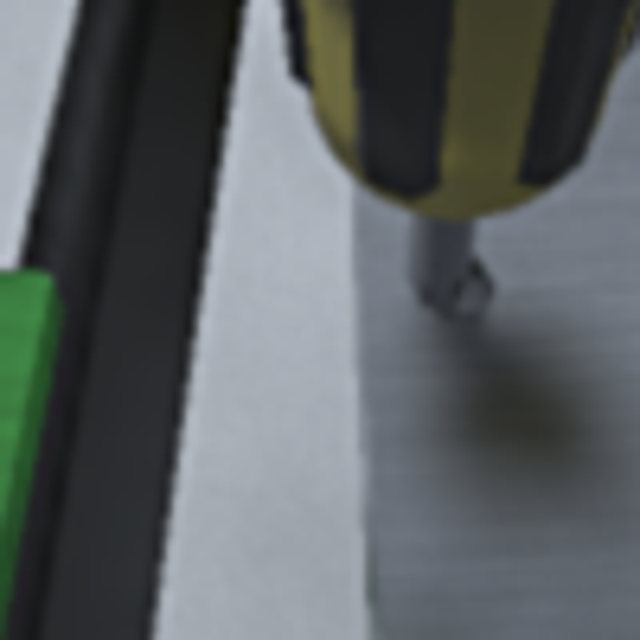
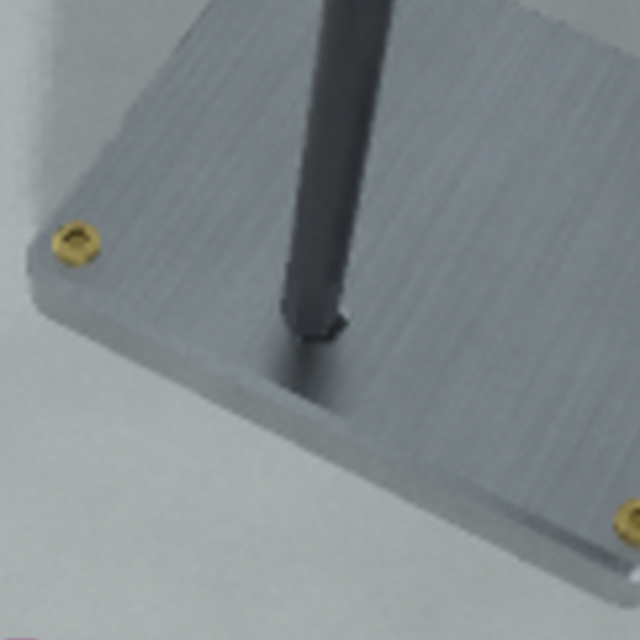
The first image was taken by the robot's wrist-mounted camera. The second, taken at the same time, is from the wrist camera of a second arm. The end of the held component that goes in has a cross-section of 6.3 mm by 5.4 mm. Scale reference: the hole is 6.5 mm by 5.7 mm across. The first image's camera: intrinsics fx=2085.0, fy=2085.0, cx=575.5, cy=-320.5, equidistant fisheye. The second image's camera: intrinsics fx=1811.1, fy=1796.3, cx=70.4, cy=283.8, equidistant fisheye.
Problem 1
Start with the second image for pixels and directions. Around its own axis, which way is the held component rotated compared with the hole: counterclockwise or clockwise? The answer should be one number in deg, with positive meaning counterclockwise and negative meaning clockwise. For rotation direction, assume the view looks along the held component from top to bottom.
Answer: -4

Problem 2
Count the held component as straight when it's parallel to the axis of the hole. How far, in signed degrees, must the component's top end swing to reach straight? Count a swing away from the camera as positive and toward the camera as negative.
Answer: -4°

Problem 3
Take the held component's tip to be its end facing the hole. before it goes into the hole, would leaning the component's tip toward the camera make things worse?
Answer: yes

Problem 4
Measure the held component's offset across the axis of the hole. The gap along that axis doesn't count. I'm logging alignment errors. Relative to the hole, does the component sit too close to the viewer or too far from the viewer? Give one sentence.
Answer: It sits too close to the viewer.

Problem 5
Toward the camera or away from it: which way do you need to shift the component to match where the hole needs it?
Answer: Away

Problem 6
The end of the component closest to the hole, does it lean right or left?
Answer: It leans left.

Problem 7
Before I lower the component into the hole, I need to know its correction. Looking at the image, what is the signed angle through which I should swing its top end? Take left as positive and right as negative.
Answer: 2°

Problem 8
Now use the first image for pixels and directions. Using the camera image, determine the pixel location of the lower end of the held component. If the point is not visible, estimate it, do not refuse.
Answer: x=437, y=281

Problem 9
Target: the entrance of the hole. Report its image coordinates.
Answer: x=458, y=287

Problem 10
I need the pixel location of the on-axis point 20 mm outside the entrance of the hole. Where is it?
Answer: x=448, y=239

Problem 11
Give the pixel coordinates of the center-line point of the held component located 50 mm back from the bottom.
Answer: x=451, y=133

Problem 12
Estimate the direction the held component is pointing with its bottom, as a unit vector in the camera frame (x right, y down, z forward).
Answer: [-0.08, 0.50, 0.86]

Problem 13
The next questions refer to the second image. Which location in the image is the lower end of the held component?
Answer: x=308, y=317

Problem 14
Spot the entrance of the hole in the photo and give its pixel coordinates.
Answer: x=316, y=316

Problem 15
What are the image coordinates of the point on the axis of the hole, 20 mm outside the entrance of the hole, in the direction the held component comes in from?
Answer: x=328, y=216

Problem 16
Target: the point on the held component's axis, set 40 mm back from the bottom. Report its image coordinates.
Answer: x=348, y=68

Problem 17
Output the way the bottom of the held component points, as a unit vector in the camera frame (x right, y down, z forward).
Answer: [0.01, 0.58, 0.82]

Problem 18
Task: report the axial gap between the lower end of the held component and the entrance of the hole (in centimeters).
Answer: 0.29 cm

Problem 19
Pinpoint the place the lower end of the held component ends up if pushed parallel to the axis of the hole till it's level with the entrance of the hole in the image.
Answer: x=307, y=330

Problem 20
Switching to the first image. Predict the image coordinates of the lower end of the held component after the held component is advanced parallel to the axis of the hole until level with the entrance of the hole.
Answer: x=438, y=287

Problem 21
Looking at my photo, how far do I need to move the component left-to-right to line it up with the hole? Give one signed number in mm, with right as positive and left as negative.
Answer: +2.1 mm

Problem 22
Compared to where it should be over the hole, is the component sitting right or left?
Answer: left
